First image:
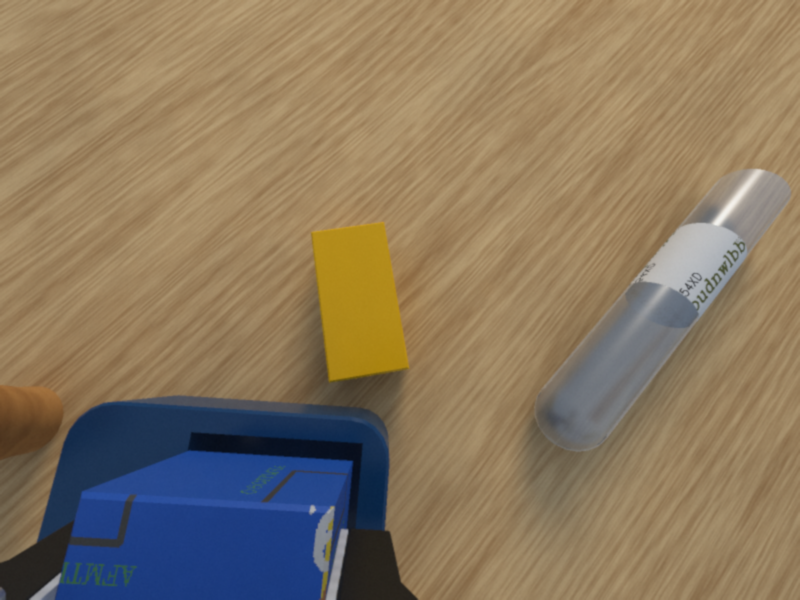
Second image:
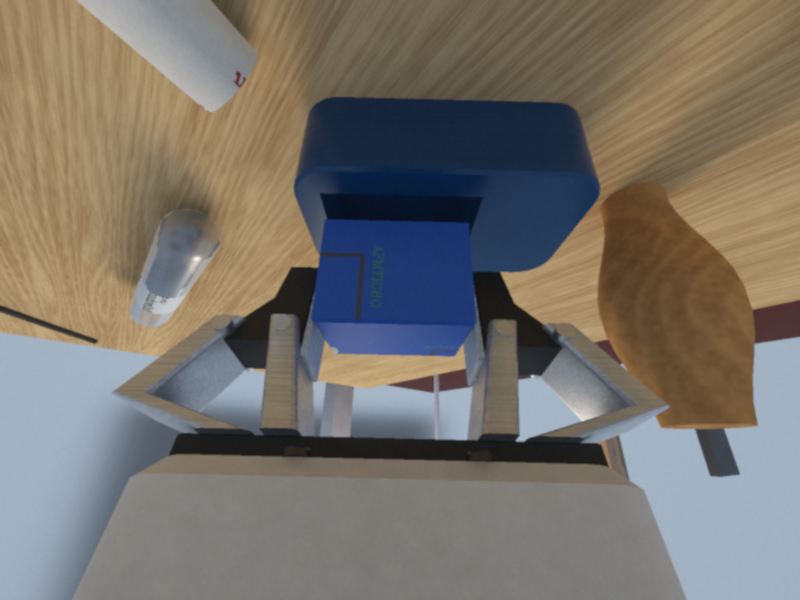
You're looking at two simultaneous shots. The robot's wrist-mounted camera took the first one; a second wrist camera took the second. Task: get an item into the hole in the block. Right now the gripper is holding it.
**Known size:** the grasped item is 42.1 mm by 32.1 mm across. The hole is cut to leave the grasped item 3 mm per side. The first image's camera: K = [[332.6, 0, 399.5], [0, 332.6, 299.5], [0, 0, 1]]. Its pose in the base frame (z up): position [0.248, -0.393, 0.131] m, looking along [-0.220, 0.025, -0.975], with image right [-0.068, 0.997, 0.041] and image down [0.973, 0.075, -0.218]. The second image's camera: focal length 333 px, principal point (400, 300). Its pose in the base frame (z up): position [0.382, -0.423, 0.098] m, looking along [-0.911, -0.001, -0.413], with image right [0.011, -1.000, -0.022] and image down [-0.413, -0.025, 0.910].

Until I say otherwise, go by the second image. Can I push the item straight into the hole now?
Yes. It's lined up and straight, so push it straight in.
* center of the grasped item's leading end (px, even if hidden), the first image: (262, 524)
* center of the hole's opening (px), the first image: (267, 512)
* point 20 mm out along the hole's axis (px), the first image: (233, 551)
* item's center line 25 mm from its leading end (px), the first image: (211, 585)
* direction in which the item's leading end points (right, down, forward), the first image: [-0.04, 0.22, 0.97]
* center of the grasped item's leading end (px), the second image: (396, 249)
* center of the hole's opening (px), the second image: (400, 233)
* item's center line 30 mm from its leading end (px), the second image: (394, 334)
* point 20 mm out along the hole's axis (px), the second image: (399, 285)
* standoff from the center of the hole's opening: 6 mm
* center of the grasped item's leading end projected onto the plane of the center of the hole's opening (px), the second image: (397, 233)
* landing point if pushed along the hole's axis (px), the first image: (271, 513)
